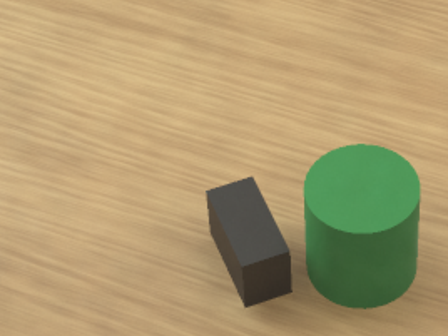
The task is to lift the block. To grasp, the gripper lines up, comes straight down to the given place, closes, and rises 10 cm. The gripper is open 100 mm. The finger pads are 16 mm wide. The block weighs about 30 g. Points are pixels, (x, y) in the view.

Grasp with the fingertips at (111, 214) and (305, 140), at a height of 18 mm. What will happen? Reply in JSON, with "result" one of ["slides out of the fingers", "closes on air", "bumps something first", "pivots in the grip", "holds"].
{"result": "closes on air"}
